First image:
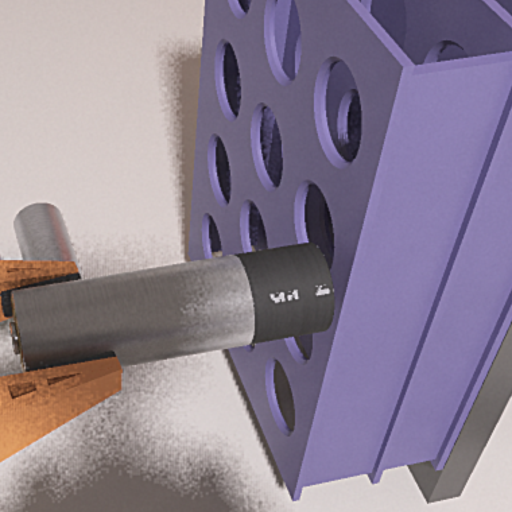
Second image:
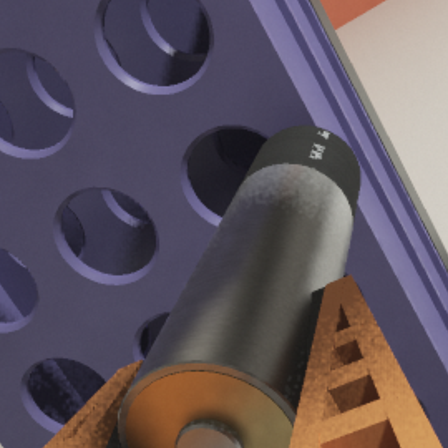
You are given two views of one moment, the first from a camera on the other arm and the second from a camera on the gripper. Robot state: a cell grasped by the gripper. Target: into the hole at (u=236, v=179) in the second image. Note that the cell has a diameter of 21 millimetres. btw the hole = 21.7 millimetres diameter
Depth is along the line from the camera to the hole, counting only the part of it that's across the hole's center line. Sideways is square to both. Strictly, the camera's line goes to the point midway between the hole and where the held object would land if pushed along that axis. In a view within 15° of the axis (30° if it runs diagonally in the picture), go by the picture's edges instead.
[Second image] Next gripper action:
Move the cell 12.5 mm to the left and 9.5 mm away from the viewer. Then push it straight in.
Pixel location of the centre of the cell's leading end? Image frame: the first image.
[317, 286]
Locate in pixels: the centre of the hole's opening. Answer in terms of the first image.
[313, 229]
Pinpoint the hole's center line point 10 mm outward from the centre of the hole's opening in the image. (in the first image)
[273, 235]
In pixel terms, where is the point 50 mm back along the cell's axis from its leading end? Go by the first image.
[105, 322]
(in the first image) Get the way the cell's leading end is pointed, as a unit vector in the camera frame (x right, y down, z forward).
[0.98, -0.16, 0.13]
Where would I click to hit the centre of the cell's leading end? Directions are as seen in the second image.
[307, 175]
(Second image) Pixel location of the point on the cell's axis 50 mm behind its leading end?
[252, 330]
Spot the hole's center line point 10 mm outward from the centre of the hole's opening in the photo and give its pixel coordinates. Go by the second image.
[225, 201]
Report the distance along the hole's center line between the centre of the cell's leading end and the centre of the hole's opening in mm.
4.6 mm
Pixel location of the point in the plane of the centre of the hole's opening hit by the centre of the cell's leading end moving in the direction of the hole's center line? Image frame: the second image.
[310, 166]
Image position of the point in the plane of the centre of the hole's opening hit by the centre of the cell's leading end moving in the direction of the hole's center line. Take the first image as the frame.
[335, 283]
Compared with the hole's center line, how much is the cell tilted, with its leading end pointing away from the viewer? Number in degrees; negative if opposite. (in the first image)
-0.5
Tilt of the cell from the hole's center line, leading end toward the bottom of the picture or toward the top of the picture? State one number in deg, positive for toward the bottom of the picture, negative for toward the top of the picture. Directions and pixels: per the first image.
0.5
